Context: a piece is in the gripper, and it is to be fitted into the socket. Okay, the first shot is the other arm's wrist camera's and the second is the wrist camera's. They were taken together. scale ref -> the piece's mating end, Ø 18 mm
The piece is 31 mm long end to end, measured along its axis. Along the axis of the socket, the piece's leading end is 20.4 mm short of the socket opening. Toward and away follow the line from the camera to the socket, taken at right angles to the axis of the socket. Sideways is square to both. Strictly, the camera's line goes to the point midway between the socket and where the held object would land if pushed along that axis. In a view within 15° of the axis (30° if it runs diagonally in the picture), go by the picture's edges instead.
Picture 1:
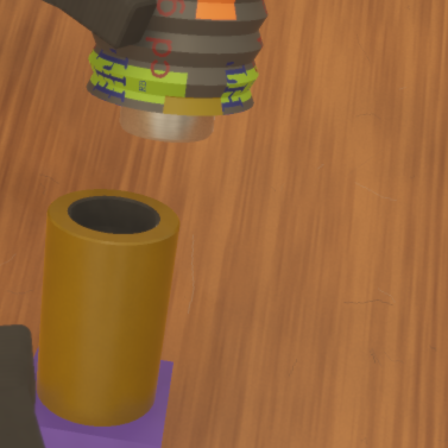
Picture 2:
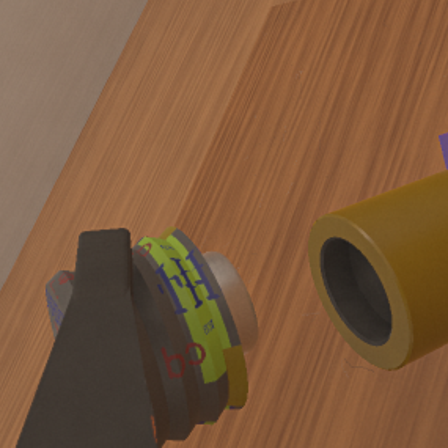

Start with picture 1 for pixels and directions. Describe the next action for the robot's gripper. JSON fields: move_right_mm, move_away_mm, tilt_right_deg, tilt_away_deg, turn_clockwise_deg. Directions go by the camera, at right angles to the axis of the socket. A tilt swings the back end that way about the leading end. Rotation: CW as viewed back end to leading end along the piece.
{"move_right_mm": -8.3, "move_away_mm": 3.7, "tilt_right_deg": 1, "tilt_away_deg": -3, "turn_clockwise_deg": 0}
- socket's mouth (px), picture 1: (114, 214)
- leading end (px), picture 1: (165, 129)
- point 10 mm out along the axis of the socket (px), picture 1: (118, 168)
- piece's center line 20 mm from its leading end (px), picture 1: (178, 21)
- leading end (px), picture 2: (232, 298)
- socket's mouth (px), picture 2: (353, 290)
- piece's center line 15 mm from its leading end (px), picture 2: (159, 332)
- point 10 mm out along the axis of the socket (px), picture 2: (308, 309)
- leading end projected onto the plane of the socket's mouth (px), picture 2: (321, 261)
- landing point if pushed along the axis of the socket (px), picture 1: (153, 225)
